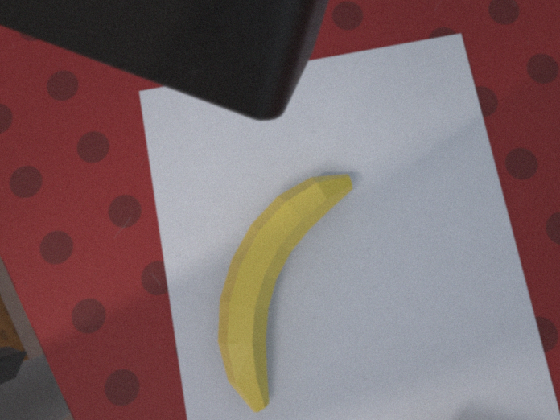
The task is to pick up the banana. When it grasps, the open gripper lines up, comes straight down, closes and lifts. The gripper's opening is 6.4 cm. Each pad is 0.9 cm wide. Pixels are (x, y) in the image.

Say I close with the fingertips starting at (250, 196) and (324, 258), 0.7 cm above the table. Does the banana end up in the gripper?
Yes
